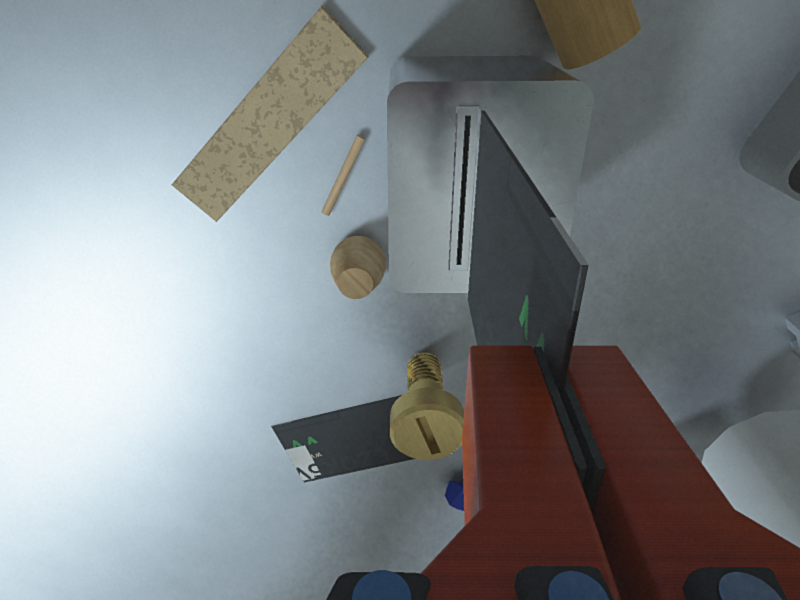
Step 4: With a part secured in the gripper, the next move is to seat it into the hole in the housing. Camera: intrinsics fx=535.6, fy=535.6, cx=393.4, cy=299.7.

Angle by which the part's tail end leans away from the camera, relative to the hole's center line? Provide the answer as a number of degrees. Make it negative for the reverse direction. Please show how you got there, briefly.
Tip at (475, 213)
50 mm back along its center line: (505, 308)
If it were straight, that would be at (506, 311)
The difference has a component of 3.6 px closer to the camera
At about 4.33 px/mm, that's 3.6 / 4.33 = 0.8 mm
Its tail end leans asin(0.8 / 50) = 1° that way, so its tip points farther from the camera
So: -1

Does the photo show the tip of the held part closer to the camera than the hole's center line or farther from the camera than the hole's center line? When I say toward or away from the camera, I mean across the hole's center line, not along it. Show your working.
Tip at (475, 213), hole at (463, 195)
Gap along the axis ≈ 44.2 mm
Pushed straight in, it lands at (459, 165)
Its miss has a component of 30.1 px closer to the camera
Scale that way ≈ 2.74 px/mm
Offset = 30.1 / 2.74 = 11.0 mm
So: Closer
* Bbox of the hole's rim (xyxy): [456, 116, 470, 263]
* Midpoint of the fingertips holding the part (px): (536, 396)
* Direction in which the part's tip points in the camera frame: [0.01, -0.50, 0.86]
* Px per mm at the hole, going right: 2.9
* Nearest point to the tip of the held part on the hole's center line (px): (478, 250)
